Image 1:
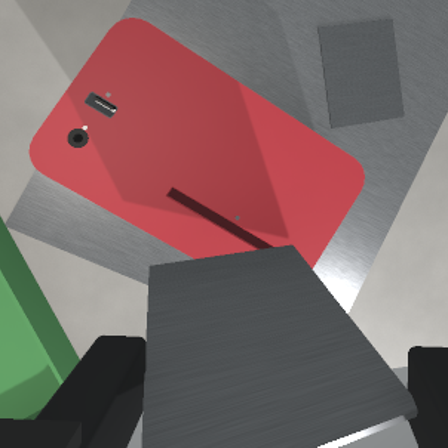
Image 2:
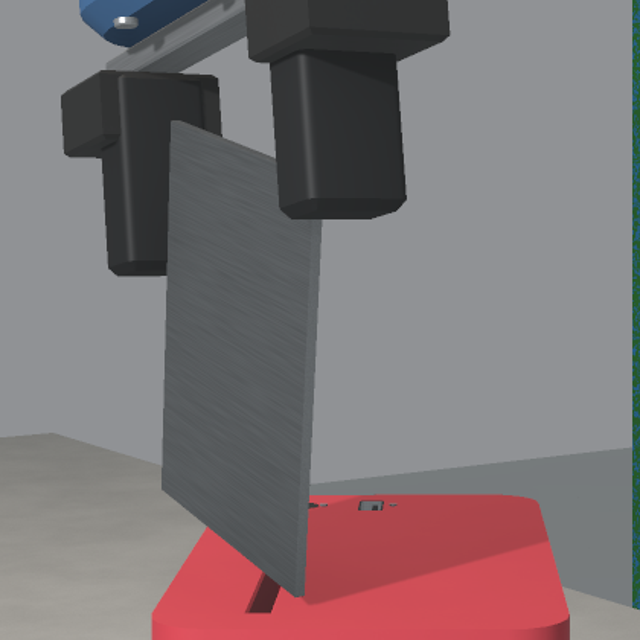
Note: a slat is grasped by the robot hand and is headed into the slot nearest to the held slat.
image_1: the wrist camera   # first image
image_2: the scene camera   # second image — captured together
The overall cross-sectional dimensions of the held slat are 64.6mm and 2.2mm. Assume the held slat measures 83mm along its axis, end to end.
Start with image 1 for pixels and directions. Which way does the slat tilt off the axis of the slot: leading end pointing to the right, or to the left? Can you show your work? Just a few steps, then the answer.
Leading end at [226, 256]
50 mm back along its center line: [257, 340]
If it were straight, that would be at [227, 339]
The difference has a component of 30.4 px to the right
At about 3.33 px/mm, that's 30.4 / 3.33 = 9.1 mm
Its rear end leans asin(9.1 / 50) = 10° that way, so its leading end points to the left
=> left
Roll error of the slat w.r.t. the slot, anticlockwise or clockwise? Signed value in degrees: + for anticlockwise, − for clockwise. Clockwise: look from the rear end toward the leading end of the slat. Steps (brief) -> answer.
Across its leading end, its midline runs from [150, 267] to [291, 246]
Matched to the slot, that would run from [163, 227] to [280, 282]
So it's rolled about 32° anticlockwise
=> +32
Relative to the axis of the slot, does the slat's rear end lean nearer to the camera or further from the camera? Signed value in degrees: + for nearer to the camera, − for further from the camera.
-2
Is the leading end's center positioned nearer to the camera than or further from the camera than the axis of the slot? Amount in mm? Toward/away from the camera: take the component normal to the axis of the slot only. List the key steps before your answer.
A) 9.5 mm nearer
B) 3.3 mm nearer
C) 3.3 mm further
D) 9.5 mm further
Image 1: leading end at [226, 256], slot at [230, 227]
Image 2: leading end at [228, 539], slot at [273, 575]
Let g be the gap along the axis, d the offset away from image 1's camera, and s the offset to the right in image 1
s ≈ -2.6 mm
In image 1 it looks 11.9 mm out along the axis: 0.39 g + 0.92 d + 0.02 s = 11.9
In image 2 it looks 7.5 mm out along the axis: 0.98 g - 0.11 d - 0.19 s = 7.5
Solving: g = 8.2 mm, d = 9.5 mm
=> D
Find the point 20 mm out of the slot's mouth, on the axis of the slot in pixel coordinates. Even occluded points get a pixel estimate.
[231, 247]
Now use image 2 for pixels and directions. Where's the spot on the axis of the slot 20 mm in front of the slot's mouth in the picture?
[272, 481]
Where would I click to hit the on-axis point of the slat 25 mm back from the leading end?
[232, 426]
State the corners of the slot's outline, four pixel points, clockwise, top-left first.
[277, 543], [296, 543], [269, 613], [247, 613]
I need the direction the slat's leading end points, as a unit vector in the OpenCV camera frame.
[-0.05, 0.97, 0.26]
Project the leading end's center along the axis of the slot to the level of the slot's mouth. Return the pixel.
[228, 578]
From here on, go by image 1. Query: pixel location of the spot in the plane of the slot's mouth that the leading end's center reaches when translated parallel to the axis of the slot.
[225, 247]
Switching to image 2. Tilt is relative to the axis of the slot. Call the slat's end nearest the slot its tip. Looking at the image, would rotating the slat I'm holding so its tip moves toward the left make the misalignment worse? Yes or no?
Yes
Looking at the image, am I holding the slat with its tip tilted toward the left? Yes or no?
Yes
